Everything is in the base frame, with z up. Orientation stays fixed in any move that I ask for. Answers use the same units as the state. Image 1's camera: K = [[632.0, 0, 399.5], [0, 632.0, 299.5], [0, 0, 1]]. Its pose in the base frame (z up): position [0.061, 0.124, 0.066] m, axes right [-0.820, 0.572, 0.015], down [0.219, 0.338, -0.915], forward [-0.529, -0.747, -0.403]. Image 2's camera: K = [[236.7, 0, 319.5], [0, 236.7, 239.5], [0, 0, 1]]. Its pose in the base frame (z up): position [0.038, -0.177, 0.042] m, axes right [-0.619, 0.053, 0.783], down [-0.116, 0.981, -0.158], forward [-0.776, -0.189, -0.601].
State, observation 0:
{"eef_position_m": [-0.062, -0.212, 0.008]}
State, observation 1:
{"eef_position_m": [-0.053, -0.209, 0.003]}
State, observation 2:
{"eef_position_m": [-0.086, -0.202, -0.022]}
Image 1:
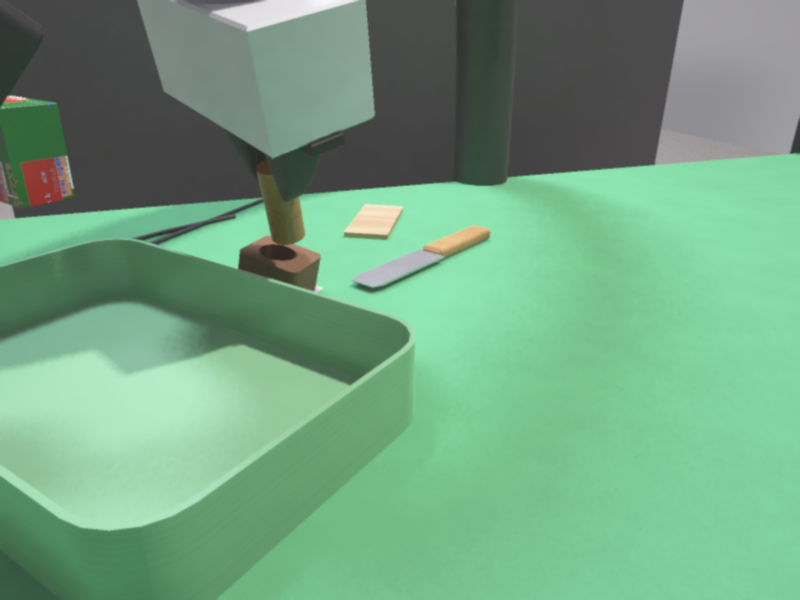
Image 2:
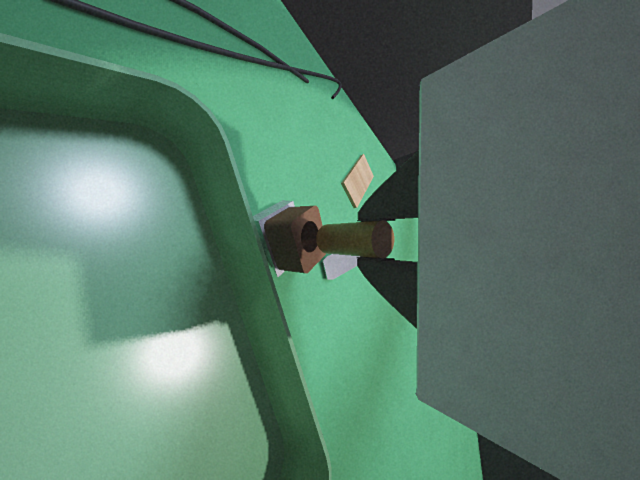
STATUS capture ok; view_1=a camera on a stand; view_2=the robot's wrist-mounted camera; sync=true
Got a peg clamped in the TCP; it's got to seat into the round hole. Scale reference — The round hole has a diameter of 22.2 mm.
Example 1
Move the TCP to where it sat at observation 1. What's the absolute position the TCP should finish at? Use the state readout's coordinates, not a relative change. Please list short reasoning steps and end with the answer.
Now at [-0.086, -0.202, -0.022]
Move by [0.033, -0.007, 0.025]
x: -0.086 + 0.033 = -0.053
y: -0.202 - 0.007 = -0.209
z: -0.022 + 0.025 = 0.003
So: [-0.053, -0.209, 0.003]
